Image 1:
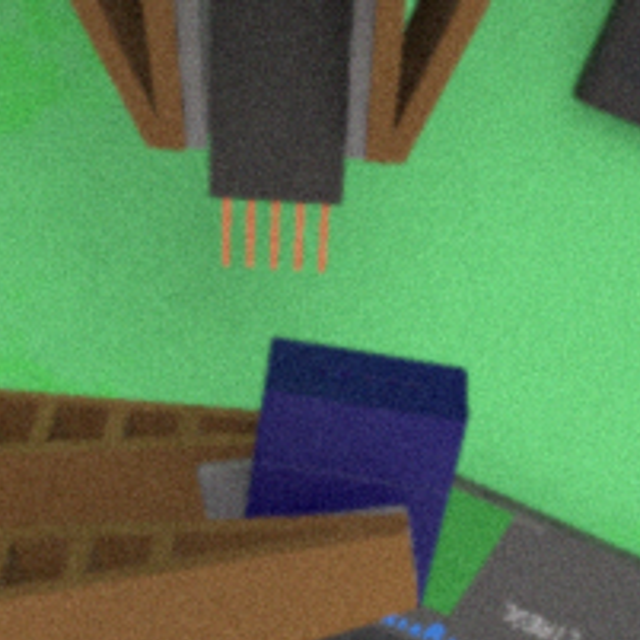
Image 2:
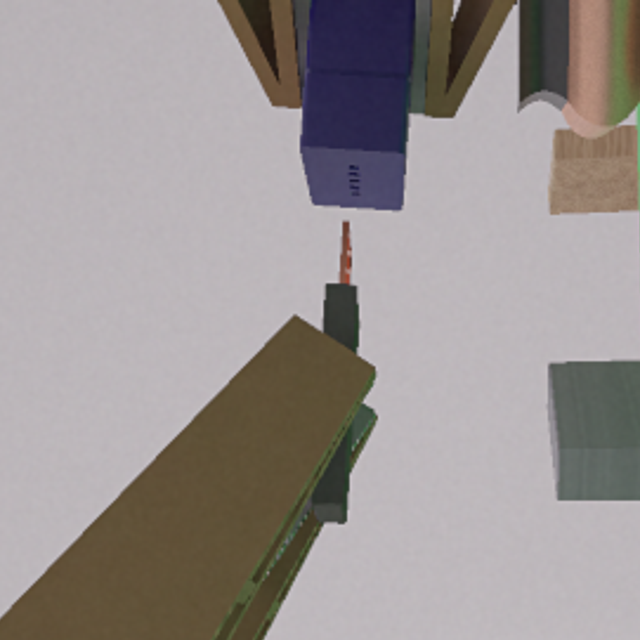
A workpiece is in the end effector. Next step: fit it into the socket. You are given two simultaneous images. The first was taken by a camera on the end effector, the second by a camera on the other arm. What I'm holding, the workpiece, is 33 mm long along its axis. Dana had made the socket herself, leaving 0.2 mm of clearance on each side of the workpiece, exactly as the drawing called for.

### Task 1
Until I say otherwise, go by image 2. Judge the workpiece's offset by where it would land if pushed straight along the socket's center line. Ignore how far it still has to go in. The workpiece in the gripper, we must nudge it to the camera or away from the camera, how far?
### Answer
Away from the camera, 12 mm.
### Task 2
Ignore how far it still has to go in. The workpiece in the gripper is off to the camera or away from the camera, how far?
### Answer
To the camera, 12 mm.
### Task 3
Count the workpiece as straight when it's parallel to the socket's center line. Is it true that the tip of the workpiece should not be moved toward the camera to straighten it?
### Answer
No
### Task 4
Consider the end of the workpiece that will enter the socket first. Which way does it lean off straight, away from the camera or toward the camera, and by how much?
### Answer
Away from the camera, 6°
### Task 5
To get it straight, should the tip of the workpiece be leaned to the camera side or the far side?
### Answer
Lean it 6° to the camera side.
